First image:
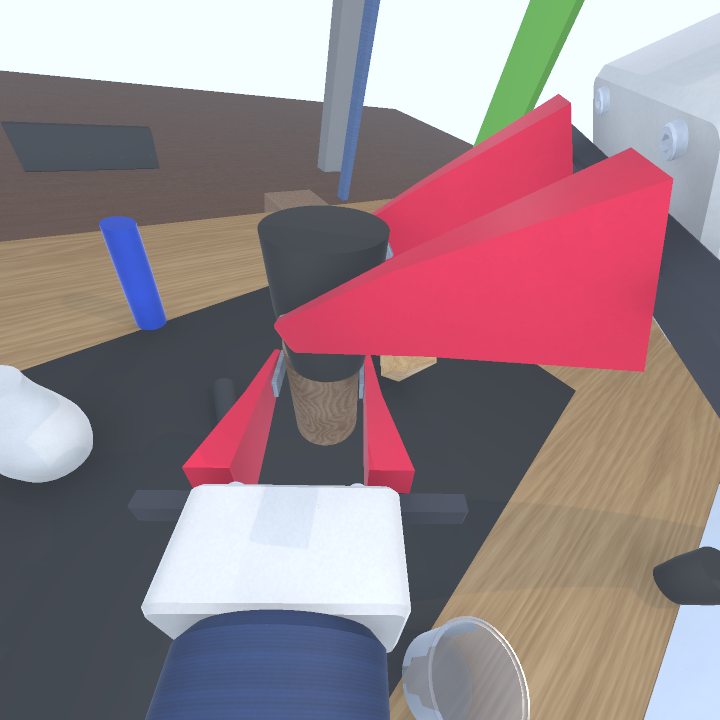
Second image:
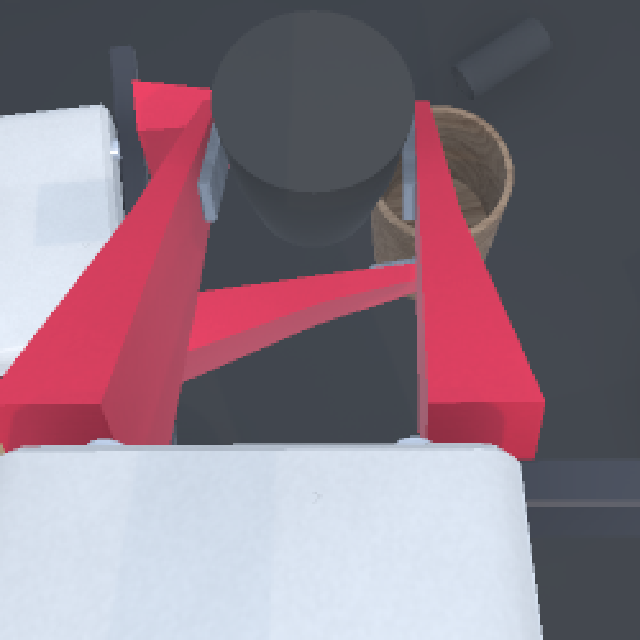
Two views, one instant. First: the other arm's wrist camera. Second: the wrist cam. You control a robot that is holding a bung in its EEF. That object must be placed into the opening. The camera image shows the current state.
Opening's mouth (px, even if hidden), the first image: (321, 339)
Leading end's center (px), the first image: (327, 355)
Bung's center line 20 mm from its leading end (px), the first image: (326, 307)
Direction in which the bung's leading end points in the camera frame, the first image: [-0.05, 0.74, 0.67]
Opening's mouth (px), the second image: (440, 170)
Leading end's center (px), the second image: (314, 188)
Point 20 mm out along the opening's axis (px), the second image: (445, 138)
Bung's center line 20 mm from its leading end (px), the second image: (314, 153)
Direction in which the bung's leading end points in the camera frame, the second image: [-0.10, 0.41, 0.91]
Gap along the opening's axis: 21.3 mm
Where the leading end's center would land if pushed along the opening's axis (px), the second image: (322, 218)
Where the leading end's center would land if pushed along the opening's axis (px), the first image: (329, 392)
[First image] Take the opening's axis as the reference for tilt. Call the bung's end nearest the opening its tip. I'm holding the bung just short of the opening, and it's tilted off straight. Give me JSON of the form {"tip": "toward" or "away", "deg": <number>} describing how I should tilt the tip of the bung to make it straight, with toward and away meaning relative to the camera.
{"tip": "away", "deg": 5}
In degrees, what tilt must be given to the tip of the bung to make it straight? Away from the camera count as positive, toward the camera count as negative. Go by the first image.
+5°
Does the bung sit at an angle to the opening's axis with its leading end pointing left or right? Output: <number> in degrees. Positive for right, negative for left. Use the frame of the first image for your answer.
-1
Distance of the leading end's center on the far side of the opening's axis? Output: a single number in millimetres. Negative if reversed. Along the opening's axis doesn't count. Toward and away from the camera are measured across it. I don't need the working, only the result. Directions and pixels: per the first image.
-31.5
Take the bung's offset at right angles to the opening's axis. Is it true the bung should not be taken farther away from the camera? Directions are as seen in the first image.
No
